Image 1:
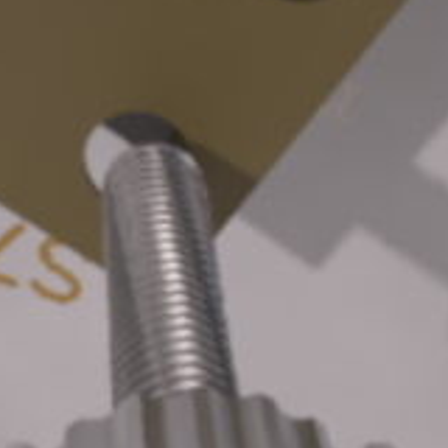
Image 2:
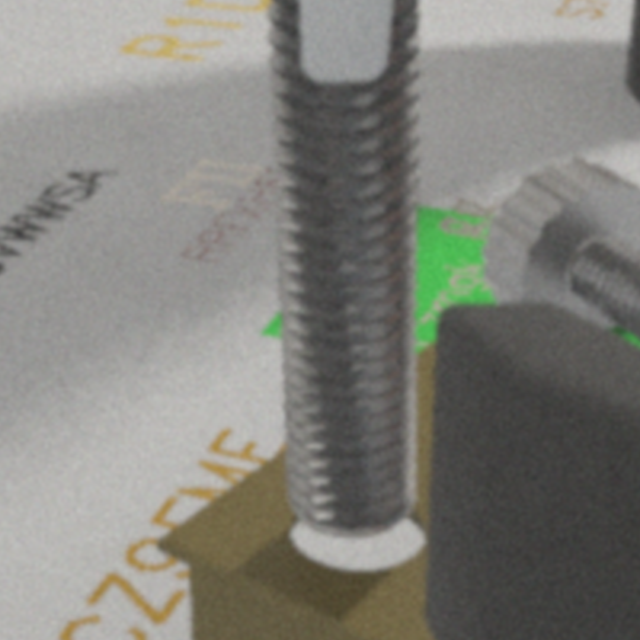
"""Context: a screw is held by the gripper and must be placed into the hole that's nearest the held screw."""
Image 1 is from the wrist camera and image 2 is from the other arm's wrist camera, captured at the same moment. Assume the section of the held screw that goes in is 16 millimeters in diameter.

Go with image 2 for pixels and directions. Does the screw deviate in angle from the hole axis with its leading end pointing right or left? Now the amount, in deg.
right, 2°
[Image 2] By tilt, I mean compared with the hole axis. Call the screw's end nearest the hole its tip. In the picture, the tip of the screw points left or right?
right
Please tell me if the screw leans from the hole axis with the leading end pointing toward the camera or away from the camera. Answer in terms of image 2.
away
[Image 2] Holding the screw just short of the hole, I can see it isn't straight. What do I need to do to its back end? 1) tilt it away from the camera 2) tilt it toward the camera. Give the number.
1
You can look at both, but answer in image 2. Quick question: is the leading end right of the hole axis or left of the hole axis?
left
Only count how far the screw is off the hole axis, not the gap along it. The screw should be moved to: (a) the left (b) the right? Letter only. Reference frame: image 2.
b
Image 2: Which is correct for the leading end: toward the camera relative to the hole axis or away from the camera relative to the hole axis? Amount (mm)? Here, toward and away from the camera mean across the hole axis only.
toward, 2.7 mm
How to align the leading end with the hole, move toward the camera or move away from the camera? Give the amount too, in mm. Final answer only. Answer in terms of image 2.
away, 2.7 mm
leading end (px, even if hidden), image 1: [153, 188]
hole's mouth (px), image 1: [138, 164]
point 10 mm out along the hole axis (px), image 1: [134, 191]
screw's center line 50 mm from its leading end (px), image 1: [173, 373]
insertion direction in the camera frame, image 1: [0.00, -0.61, 0.79]
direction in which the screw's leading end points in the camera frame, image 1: [-0.11, -0.63, 0.77]
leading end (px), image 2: [350, 499]
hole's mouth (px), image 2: [357, 529]
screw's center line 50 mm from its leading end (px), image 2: [345, 148]
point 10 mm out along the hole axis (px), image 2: [359, 464]
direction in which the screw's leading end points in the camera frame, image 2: [0.11, 0.80, 0.59]
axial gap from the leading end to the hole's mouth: 6.4 mm
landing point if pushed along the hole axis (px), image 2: [349, 540]
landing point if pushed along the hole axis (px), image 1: [155, 170]
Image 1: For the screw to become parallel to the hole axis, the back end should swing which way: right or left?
left
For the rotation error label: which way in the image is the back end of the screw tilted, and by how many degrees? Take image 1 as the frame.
Right, 7°
